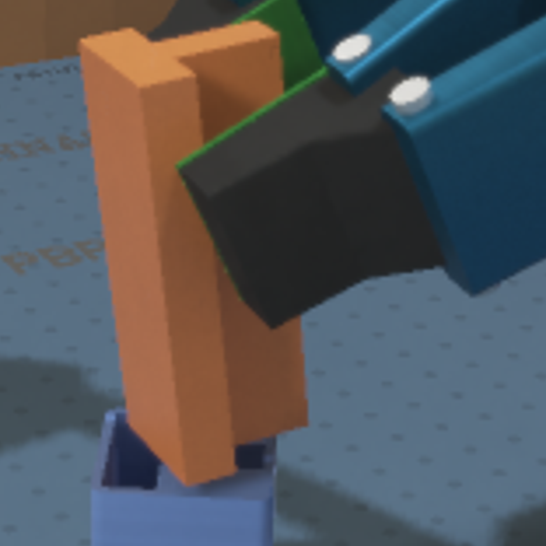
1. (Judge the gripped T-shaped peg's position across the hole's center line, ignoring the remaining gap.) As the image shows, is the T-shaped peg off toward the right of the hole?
Yes

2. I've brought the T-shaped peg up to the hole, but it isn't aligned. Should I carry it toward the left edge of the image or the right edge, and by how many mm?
The left edge, 5.7 mm

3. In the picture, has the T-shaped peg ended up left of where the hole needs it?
No

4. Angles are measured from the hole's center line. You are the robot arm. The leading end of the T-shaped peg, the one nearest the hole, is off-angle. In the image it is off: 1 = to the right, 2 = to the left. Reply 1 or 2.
1

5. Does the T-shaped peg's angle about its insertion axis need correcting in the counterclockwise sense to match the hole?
No.

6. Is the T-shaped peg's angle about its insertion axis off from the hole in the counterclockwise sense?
Yes.

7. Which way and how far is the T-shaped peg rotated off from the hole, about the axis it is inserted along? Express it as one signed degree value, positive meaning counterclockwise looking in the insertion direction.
+26°
